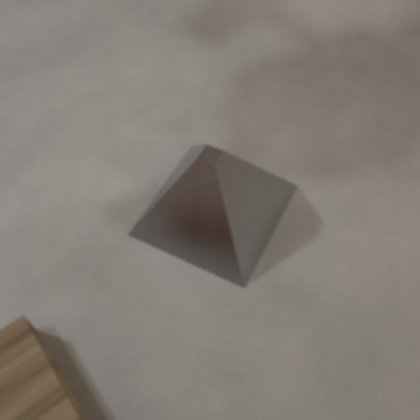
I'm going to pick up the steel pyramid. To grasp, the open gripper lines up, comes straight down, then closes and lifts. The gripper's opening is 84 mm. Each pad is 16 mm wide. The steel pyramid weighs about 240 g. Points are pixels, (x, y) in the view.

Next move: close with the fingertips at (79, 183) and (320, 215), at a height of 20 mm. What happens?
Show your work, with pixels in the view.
Way in: clear.
The fingers overlap it by 13 mm from their tips.
They meet a corner or a slope.
That's too steep for friction to hold.
Answer: It slips out of the fingers as they lift.
